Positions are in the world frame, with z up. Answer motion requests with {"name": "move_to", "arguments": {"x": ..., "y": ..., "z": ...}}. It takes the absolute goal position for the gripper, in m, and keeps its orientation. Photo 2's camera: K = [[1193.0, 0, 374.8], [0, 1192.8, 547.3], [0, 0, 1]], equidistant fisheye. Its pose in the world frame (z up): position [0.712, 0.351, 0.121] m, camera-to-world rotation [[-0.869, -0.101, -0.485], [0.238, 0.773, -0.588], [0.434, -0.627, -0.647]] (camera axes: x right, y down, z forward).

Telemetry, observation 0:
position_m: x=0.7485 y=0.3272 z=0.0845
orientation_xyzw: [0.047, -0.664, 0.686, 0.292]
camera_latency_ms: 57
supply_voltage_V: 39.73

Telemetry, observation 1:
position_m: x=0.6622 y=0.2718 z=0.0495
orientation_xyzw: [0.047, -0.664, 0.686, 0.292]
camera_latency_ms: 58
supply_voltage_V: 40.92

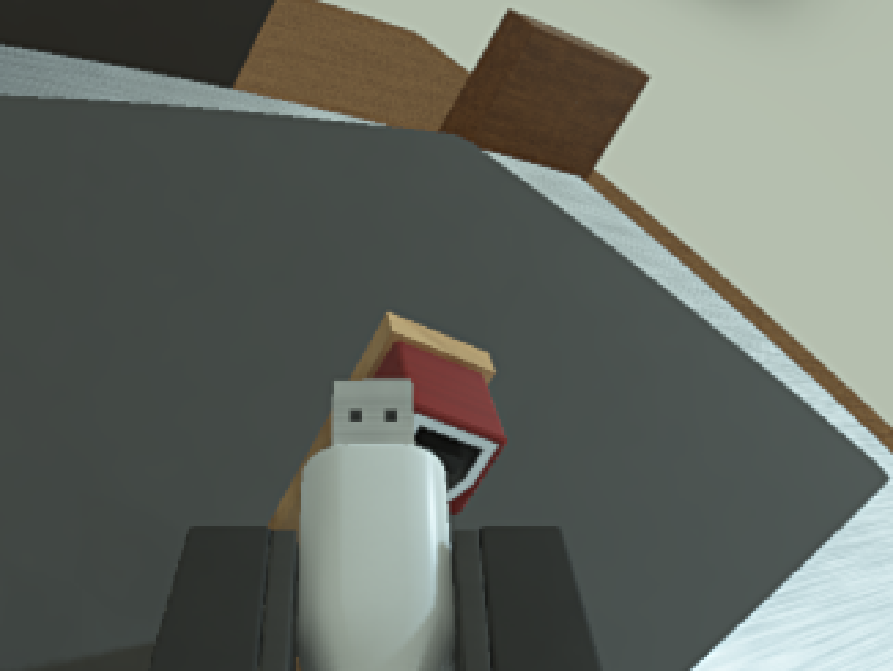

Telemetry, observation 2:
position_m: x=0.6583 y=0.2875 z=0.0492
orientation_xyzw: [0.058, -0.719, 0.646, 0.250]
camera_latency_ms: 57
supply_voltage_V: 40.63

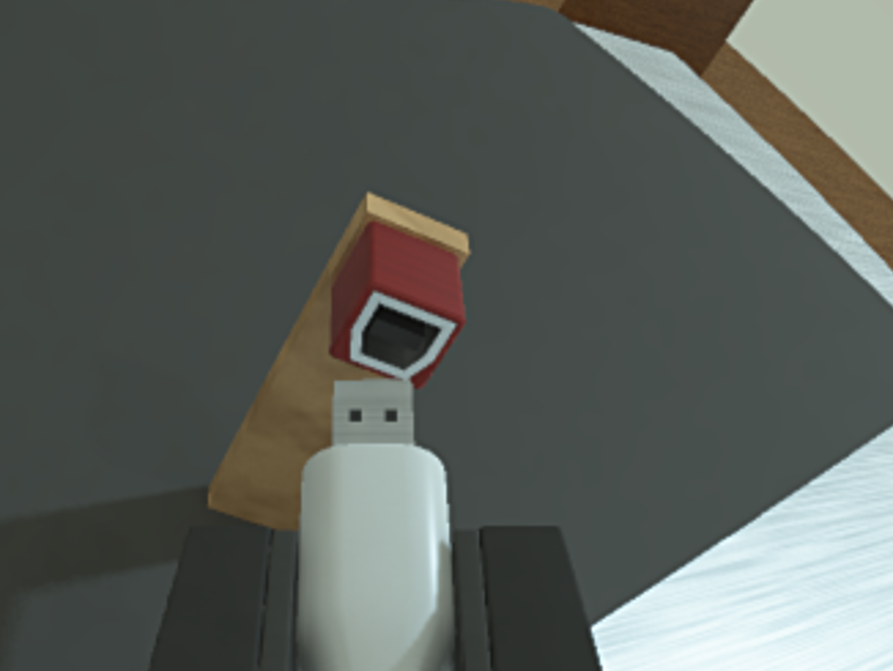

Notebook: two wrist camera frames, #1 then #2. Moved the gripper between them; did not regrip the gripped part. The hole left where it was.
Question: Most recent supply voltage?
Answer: 40.63 V
